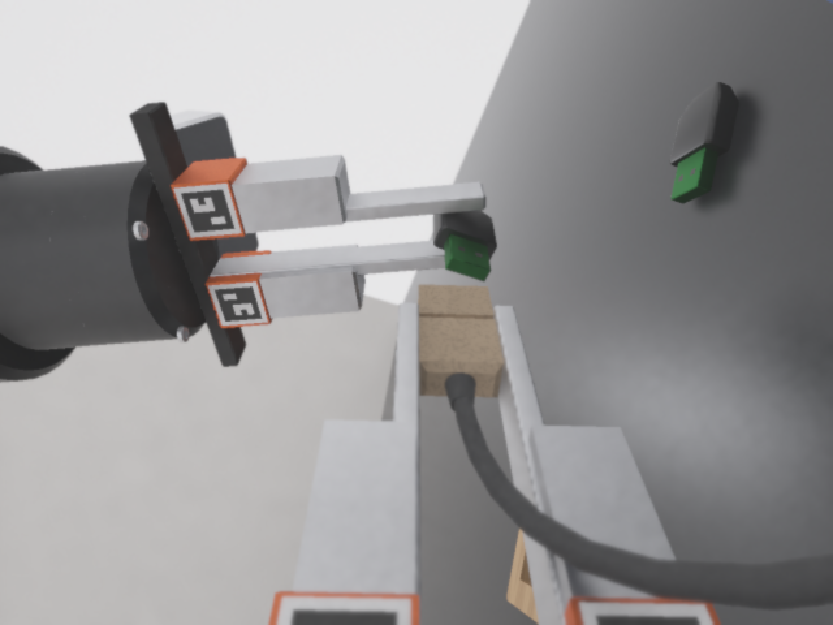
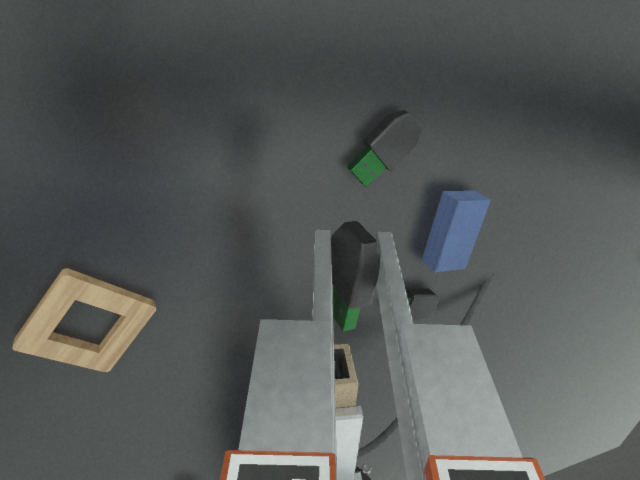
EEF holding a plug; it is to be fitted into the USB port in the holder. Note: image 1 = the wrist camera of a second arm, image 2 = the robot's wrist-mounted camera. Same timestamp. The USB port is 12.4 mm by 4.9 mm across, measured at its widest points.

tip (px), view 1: [468, 270]
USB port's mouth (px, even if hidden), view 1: [451, 300]
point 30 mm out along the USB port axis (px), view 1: [446, 245]
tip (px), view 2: [340, 317]
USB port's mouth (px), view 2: [339, 363]
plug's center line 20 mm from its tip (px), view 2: [351, 268]
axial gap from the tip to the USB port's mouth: 15.7 mm
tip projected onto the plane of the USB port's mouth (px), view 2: [337, 350]
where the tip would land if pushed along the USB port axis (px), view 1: [473, 300]
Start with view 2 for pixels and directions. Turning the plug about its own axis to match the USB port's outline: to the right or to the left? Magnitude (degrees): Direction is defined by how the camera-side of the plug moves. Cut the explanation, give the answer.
19° left
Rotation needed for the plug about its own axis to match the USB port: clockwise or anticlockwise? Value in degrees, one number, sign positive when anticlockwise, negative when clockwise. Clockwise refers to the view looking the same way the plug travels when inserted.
-19
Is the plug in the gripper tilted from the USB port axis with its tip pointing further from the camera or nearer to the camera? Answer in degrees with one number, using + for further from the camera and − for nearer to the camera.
-1
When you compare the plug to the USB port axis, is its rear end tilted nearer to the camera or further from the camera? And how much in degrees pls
1° further
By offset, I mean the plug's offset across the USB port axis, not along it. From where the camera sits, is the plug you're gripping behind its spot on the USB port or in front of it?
Behind
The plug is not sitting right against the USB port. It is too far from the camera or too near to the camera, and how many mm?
Too far from the camera, by 5.2 mm.
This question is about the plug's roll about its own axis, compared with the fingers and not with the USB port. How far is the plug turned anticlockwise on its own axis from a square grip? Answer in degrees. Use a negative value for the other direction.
27
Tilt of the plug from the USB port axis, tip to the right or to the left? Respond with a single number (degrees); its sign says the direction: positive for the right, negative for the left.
-6
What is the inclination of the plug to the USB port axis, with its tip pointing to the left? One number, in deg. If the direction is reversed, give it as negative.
6
